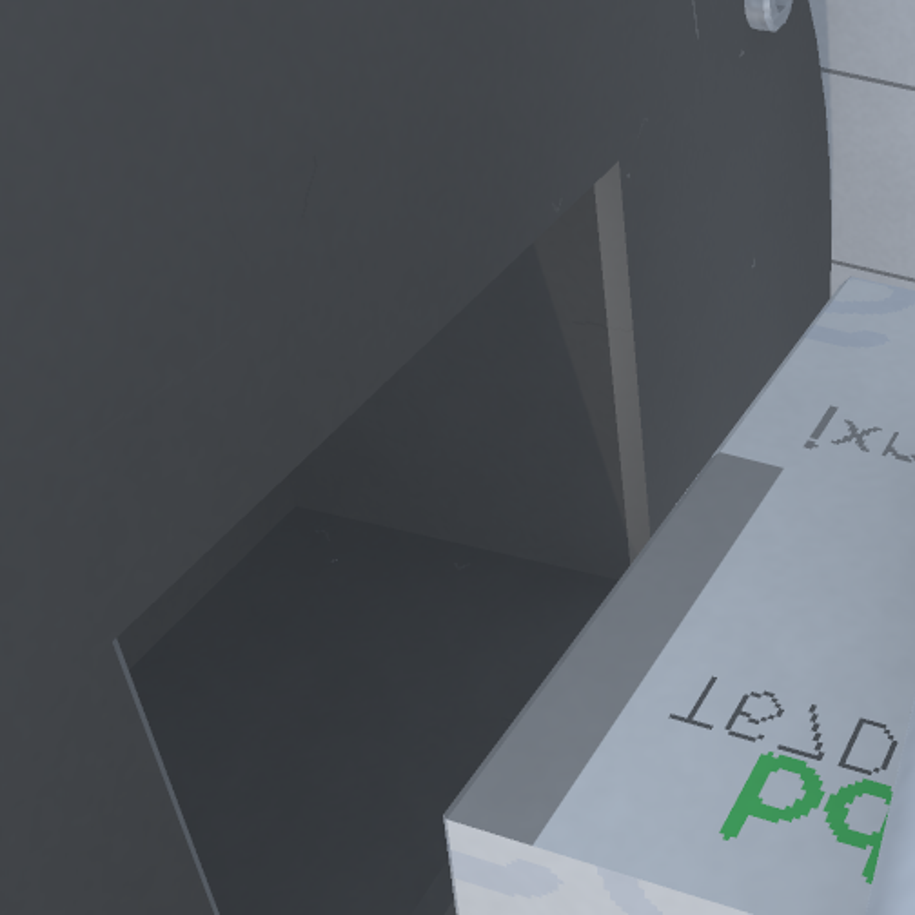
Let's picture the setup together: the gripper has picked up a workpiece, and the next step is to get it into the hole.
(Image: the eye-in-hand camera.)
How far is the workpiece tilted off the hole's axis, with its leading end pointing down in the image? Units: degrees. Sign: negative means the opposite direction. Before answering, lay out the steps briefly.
Leading end at (691, 733)
10 mm back along its center line: (864, 783)
If it were straight, that would be at (865, 776)
The difference has a component of 6.9 px down in the image
At about 19.41 px/mm, that's 6.9 / 19.41 = 0.4 mm
Its tail end leans asin(0.4 / 10) = 2° that way, so its leading end points up in the image
So: -2

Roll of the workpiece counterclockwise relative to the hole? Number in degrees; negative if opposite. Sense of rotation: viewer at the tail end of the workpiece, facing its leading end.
-3

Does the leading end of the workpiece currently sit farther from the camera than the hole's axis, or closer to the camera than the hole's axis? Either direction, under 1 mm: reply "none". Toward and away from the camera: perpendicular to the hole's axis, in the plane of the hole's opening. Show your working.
Leading end at (691, 733), hole at (473, 606)
Gap along the axis ≈ 18.7 mm
Pushed straight in, it lands at (384, 657)
Its miss has a component of 68.8 px closer to the camera
Scale that way ≈ 7.95 px/mm
Offset = 68.8 / 7.95 = 8.7 mm
So: closer

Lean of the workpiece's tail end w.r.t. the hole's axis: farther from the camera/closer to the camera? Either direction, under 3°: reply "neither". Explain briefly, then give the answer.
If it were straight, the workpiece would be seen about 73° from end-on
It's seen about 74° from end-on
Its tail end leans 74 - 73 = 1° farther from the camera, so its leading end points closer to the camera
So: neither

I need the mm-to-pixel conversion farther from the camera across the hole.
7.2

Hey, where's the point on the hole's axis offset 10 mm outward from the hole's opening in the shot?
(619, 640)
